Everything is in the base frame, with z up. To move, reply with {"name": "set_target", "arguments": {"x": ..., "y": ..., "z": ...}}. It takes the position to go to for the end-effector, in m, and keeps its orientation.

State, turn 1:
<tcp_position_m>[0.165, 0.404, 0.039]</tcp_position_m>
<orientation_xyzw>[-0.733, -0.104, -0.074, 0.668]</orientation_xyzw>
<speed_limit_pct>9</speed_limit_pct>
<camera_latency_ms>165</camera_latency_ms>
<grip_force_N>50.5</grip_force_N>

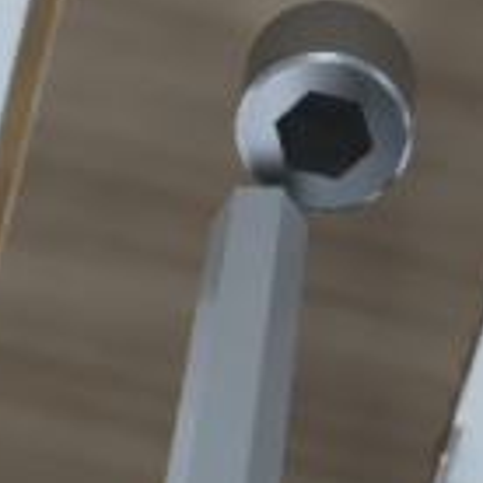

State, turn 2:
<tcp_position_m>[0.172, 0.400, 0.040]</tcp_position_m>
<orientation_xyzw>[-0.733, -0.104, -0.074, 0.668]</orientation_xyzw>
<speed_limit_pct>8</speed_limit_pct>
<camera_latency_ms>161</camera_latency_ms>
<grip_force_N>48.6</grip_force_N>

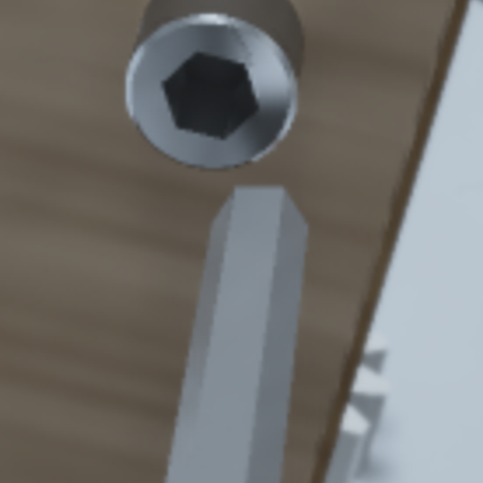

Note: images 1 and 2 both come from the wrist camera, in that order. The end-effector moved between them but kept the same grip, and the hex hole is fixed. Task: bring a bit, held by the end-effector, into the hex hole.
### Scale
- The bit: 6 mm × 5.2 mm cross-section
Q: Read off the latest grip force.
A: 48.6 N

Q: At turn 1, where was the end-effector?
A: [0.165, 0.404, 0.039]
